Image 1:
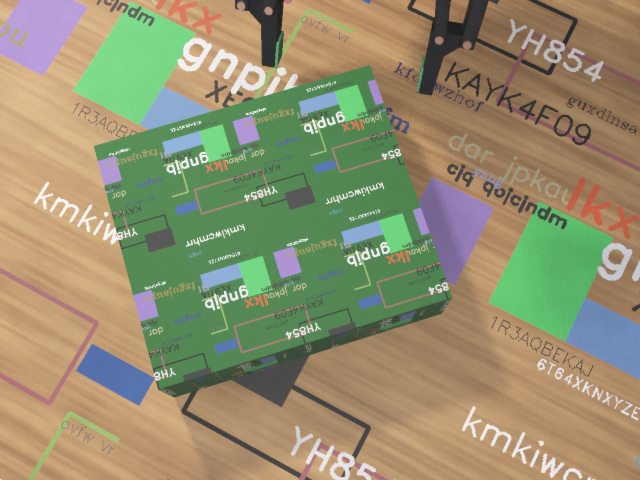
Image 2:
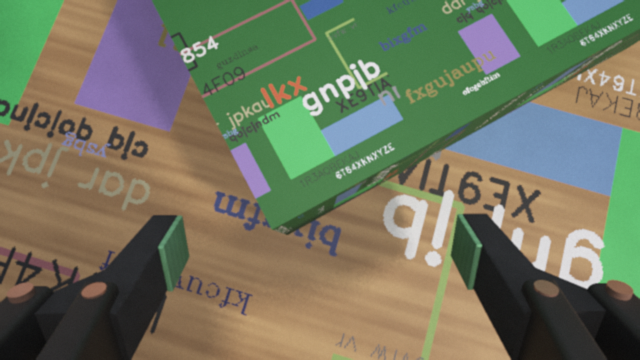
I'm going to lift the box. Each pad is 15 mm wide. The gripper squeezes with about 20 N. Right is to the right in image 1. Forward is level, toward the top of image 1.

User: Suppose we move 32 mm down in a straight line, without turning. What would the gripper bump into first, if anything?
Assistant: The table
